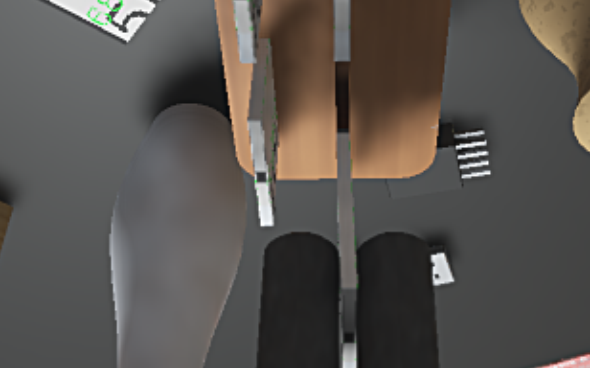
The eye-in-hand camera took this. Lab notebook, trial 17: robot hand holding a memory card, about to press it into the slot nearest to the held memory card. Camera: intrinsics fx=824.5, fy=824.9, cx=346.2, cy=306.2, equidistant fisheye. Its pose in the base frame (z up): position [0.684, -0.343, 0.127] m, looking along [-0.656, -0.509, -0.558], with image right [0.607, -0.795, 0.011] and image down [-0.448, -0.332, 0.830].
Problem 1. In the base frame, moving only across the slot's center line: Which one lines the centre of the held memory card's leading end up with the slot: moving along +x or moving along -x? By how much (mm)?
8.0 mm +x
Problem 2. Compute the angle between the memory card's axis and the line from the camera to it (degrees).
46
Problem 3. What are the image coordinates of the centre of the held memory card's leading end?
(343, 180)
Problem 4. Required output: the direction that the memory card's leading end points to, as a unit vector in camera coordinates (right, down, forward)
[-0.03, -0.81, 0.58]
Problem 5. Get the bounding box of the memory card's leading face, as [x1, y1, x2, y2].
[336, 127, 349, 226]
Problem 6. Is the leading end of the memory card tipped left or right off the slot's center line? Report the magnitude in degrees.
1° left
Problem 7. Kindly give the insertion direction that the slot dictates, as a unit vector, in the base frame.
[0.00, 0.00, -1.00]
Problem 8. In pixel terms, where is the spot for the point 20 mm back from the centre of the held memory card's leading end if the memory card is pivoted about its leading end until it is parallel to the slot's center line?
(344, 275)
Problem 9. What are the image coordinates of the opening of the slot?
(342, 93)
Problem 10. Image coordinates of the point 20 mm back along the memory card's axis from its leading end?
(346, 272)
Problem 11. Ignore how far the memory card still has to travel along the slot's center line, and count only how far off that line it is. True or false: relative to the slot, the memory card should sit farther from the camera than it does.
False
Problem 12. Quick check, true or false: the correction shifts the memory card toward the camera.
True
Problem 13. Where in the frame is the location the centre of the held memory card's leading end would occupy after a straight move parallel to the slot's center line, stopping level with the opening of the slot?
(342, 135)
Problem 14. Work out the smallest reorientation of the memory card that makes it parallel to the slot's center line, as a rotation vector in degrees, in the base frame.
[0, -2, 0]
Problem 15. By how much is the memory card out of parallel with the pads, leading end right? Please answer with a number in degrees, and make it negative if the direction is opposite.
-2
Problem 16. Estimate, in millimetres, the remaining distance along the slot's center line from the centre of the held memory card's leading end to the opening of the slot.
10.9 mm
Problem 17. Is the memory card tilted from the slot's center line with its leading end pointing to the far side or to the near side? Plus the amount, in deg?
2° to the far side
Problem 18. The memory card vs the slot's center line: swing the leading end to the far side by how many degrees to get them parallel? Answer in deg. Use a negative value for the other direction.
-2
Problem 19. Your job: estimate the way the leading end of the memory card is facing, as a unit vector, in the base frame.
[-0.04, 0.00, -1.00]
